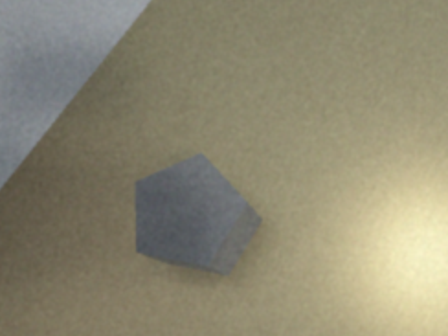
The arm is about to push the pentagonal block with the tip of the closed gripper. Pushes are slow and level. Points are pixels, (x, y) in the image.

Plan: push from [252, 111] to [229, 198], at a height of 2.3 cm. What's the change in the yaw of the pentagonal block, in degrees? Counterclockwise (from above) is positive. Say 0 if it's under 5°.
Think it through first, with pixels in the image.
In the image, it goes mostly down.
The center of mass is at [197, 218].
The push's line passes right of the center of mass.
Pushing down, right of the center of mass, turns it clockwise.
Answer: -11
